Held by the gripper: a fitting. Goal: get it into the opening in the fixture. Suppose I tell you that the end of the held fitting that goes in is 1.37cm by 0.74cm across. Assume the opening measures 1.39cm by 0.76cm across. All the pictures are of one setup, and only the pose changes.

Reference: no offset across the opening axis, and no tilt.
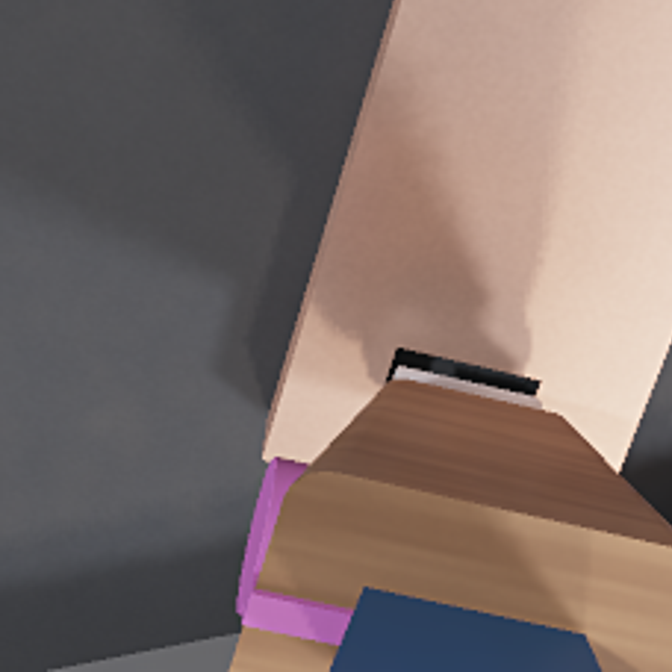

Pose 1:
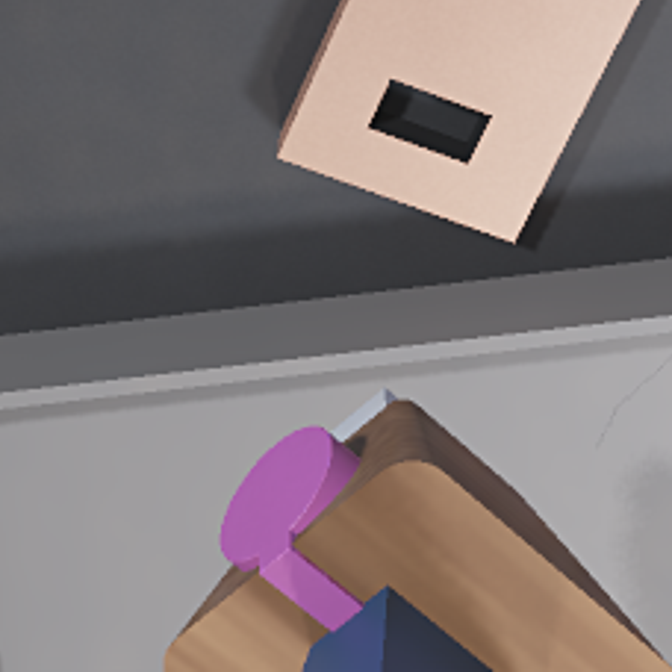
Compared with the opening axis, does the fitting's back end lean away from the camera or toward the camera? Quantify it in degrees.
toward, 2 degrees

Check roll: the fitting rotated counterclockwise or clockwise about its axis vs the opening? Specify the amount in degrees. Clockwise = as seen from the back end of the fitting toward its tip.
clockwise, 24 degrees

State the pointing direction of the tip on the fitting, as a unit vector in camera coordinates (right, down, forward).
[-0.08, -0.36, 0.93]

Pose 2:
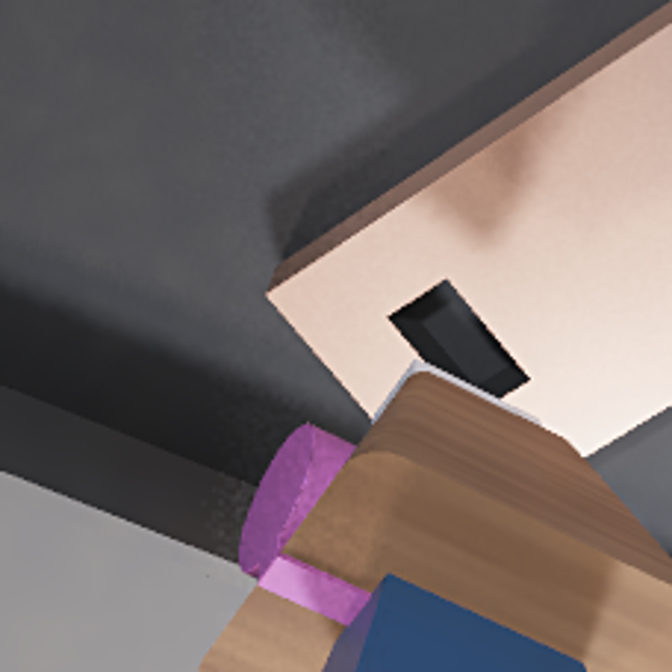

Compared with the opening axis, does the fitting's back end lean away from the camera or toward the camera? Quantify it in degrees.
away, 5 degrees

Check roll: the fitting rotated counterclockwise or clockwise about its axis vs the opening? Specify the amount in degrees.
counterclockwise, 21 degrees

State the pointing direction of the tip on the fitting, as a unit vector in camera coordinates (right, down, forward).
[0.00, -0.41, 0.91]
